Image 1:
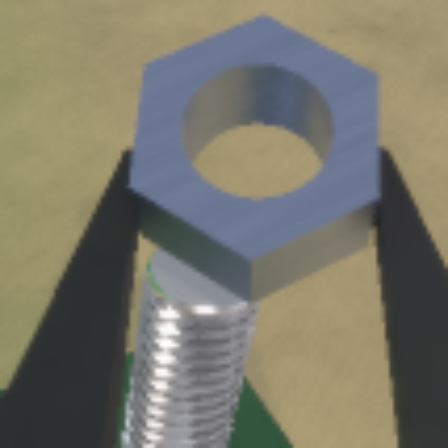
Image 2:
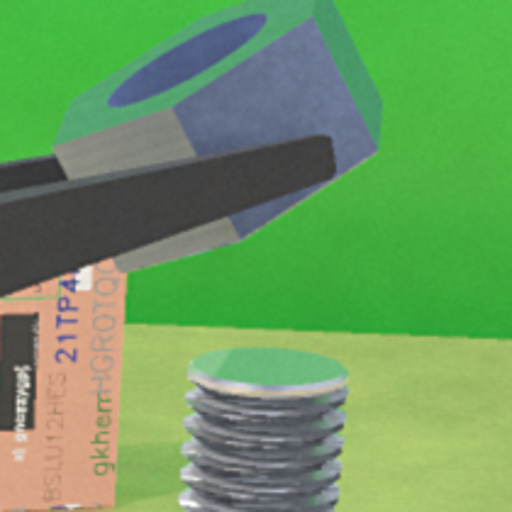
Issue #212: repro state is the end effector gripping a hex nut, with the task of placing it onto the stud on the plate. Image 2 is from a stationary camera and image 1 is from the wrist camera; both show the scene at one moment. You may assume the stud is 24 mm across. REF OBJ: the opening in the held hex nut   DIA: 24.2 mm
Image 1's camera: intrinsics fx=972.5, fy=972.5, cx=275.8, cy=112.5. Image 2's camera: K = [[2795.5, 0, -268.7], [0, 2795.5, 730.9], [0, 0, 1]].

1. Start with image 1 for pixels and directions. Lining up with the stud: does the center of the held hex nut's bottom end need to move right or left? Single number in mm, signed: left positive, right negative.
+6

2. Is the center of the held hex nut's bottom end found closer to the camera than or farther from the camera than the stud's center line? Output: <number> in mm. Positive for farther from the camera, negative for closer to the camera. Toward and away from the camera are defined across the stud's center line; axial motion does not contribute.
-7

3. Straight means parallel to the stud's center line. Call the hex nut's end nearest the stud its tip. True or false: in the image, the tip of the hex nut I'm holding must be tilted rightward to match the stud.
False

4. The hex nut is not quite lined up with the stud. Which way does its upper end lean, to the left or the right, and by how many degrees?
To the left, 6°

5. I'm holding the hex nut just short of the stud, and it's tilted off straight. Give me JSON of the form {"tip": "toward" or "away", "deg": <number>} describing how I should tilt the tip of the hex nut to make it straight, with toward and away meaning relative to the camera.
{"tip": "toward", "deg": 30}

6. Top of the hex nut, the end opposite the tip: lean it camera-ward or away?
Away
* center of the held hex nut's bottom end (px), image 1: [257, 184]
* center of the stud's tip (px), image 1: [206, 269]
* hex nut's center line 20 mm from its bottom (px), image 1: [257, 129]
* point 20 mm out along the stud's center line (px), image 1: [220, 187]
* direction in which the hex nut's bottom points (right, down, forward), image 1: [-0.02, 0.50, 0.87]
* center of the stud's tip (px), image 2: [268, 365]
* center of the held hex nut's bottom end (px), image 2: [252, 189]
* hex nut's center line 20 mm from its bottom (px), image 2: [187, 62]
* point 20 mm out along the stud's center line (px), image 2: [278, 228]
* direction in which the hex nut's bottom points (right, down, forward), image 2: [0.50, 0.80, 0.32]
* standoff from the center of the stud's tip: 27 mm
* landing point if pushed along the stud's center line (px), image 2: [239, 379]
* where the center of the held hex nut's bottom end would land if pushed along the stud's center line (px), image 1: [234, 298]
